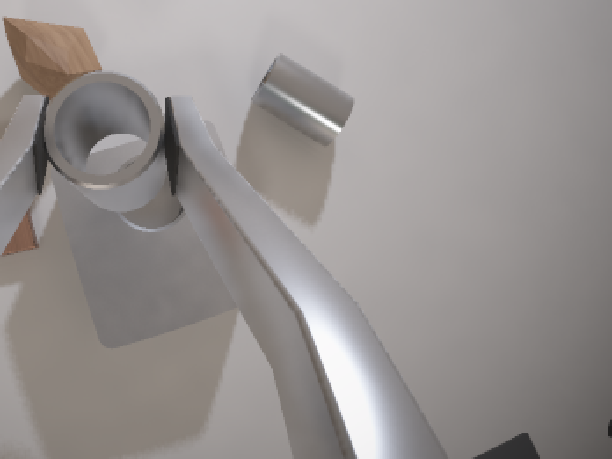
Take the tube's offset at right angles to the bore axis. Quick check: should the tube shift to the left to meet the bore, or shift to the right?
It should shift to the right.

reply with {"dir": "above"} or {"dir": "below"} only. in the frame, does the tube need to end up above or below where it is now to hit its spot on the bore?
{"dir": "below"}

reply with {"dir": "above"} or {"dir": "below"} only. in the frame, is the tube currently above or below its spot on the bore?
{"dir": "above"}

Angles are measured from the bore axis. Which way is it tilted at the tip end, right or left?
right

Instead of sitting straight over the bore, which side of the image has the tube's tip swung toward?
Right
